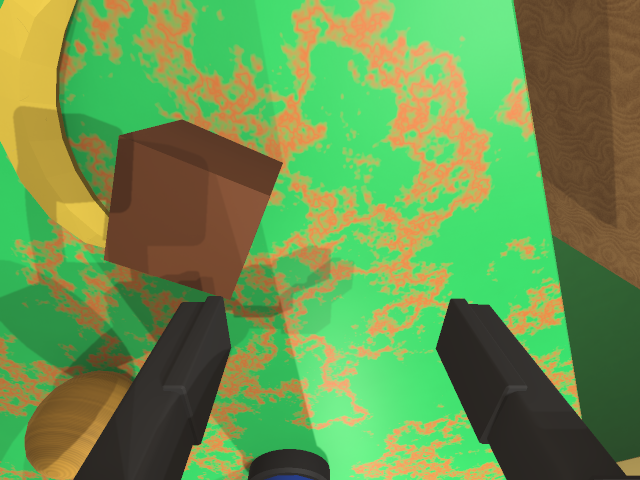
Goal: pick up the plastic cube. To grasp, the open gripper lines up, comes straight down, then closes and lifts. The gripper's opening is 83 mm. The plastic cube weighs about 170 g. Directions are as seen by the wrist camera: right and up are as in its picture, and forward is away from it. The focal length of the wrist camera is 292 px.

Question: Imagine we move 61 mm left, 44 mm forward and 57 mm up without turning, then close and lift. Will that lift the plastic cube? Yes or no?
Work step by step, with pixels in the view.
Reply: Open fingertips: (139, 192) and (295, 195)
Their height above the table: 19 mm
Way in: clear.
The fingers overlap it by 39 mm from their tips.
Width at the pads: 69 mm
Once gripped, the pads press on it about 10° from head-on.
Weight: about 170 g
Center of mass: (204, 205), 3 mm horizontally from the middle of where it's gripped
The pads can hold that.
Answer: Yes
